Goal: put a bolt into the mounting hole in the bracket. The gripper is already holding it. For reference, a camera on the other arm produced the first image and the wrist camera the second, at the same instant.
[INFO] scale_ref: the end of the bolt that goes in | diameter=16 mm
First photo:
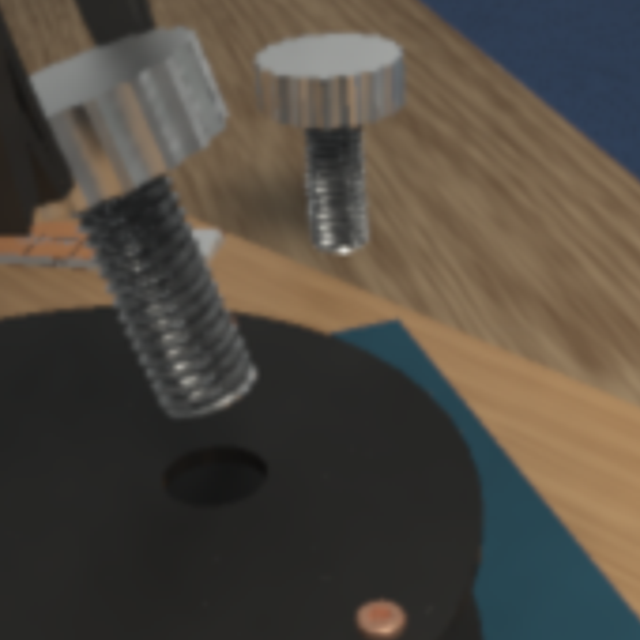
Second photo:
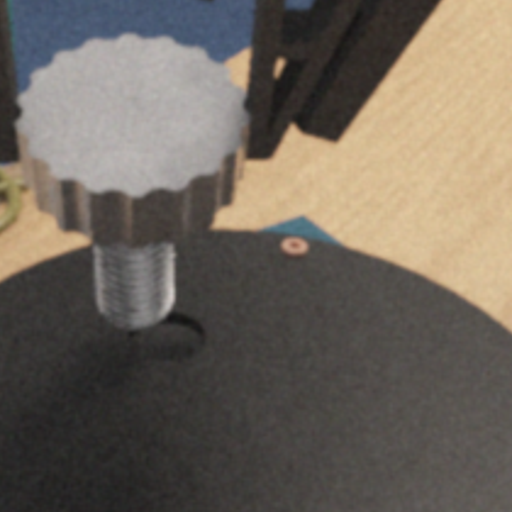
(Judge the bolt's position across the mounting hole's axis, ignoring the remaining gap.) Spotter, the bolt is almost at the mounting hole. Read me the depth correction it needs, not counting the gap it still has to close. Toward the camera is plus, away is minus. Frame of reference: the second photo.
-1.6 mm
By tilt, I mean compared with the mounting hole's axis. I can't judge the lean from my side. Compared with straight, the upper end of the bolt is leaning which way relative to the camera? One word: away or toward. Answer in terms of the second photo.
toward
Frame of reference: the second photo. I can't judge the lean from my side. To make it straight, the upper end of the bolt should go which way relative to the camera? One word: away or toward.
away
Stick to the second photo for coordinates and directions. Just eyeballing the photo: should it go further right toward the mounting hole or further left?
It should go further right.
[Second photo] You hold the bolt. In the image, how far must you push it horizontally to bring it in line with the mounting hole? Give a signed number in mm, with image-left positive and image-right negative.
-6.8 mm
